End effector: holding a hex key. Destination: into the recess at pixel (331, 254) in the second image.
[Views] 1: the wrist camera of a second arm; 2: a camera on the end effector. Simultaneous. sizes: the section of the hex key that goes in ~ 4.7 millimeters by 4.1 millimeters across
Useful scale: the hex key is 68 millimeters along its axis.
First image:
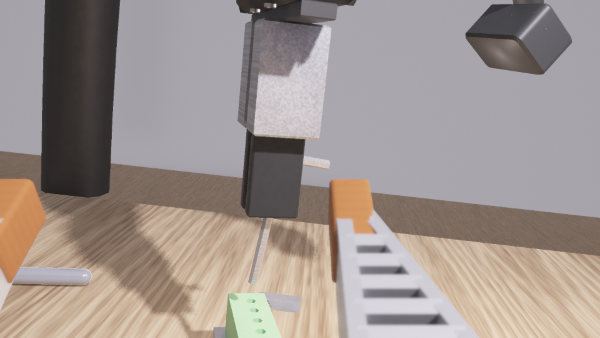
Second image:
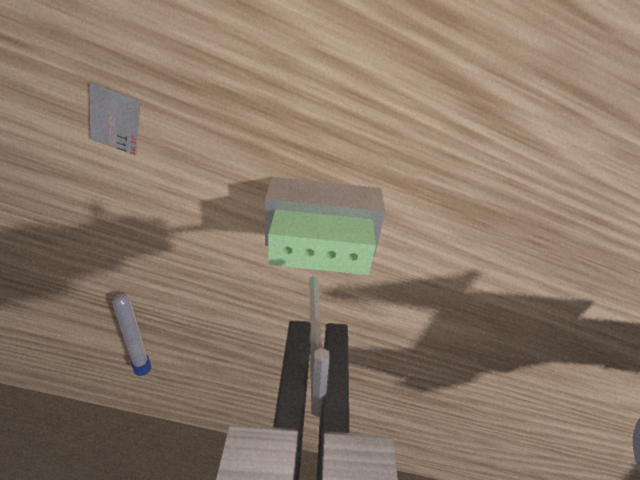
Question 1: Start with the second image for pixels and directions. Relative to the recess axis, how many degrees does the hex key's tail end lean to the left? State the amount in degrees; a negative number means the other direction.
-5
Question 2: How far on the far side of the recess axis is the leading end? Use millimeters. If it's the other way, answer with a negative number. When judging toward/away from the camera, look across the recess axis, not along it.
2.2
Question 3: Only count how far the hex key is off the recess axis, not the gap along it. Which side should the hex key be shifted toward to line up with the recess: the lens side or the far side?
the lens side
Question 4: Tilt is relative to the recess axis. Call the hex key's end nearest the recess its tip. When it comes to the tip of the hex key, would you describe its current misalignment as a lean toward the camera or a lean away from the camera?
Away
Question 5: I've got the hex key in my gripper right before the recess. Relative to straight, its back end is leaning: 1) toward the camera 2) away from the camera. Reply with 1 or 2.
1
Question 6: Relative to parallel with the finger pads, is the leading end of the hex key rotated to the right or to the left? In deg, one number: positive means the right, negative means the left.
-5
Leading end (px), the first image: [252, 282]
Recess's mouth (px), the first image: [257, 320]
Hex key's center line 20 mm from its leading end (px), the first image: [261, 246]
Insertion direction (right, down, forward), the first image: [-0.10, 0.98, 0.19]
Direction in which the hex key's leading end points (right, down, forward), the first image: [-0.24, 0.94, 0.24]
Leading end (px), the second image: [313, 279]
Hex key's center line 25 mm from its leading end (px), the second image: [314, 315]
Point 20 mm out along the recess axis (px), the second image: [330, 282]
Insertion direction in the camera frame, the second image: [0.05, -0.61, 0.79]
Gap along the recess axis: 16.3 mm
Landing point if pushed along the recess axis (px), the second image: [315, 257]
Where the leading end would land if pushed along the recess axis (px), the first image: [249, 313]
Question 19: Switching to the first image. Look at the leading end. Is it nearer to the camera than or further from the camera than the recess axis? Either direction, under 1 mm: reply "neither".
Further
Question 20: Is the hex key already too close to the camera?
No
